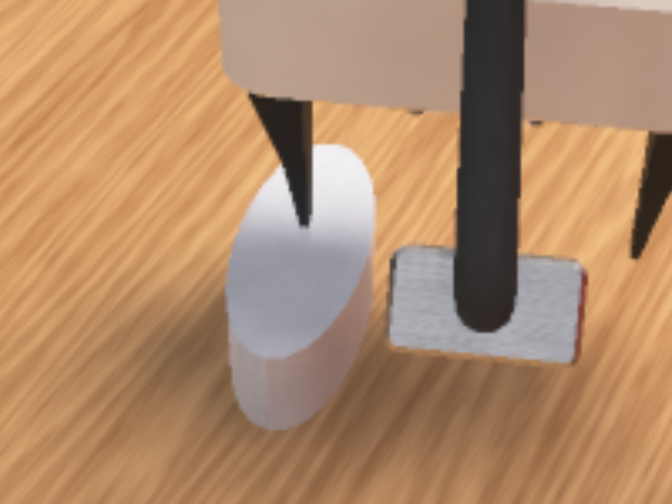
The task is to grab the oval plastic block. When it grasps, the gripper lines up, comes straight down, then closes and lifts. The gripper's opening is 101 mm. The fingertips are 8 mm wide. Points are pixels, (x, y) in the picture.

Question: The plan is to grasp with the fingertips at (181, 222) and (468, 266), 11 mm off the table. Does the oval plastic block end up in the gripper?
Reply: Yes
